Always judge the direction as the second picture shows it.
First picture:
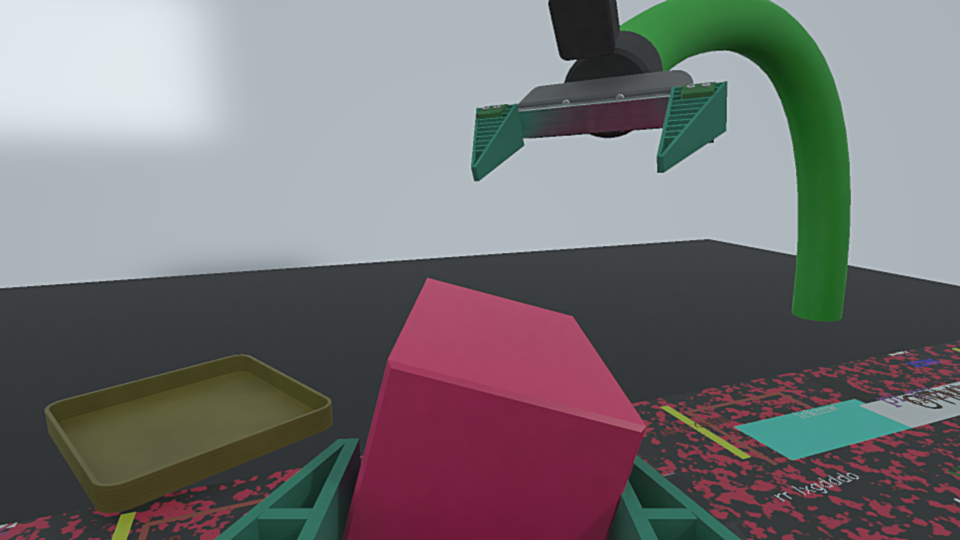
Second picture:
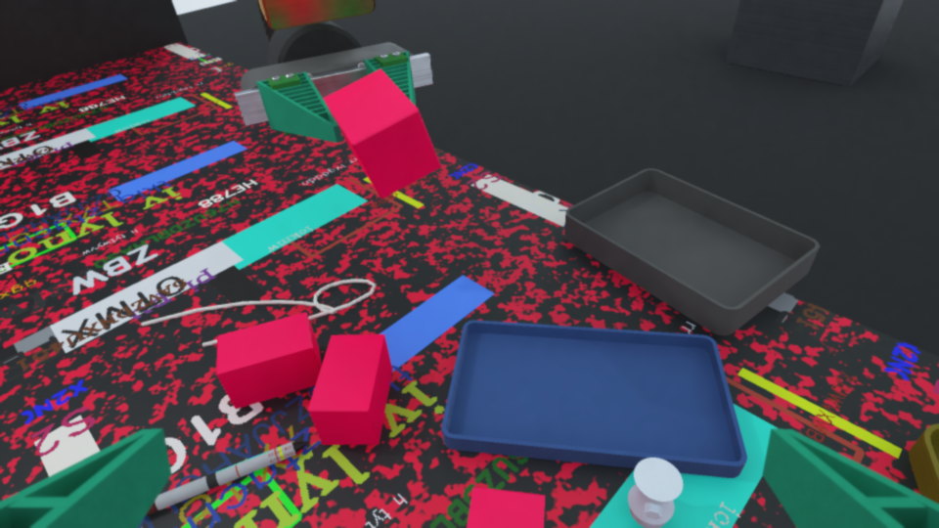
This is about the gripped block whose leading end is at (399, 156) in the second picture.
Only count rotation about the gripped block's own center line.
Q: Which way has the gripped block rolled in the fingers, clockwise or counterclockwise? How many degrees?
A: counterclockwise, 15°
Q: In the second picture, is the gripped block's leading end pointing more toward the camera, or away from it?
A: toward
